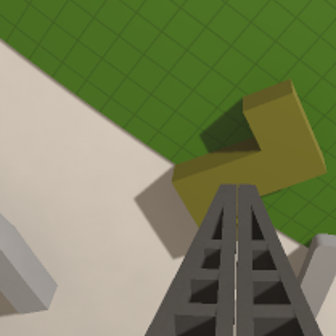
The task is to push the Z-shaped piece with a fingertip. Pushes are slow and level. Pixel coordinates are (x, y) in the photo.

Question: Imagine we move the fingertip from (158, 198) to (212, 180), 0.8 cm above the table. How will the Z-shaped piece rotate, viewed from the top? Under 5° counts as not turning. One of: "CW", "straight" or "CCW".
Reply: straight
